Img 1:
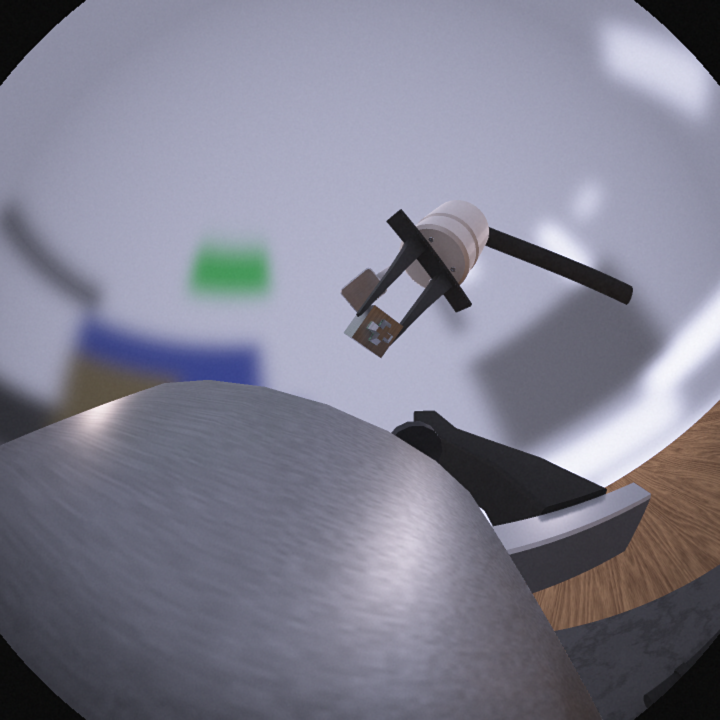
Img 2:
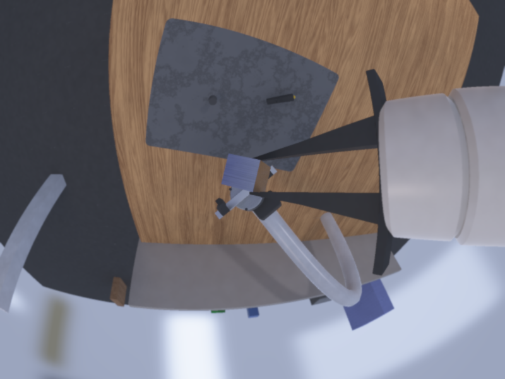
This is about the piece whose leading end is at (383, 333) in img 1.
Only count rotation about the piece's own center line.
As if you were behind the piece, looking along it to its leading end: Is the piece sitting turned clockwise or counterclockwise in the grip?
Clockwise
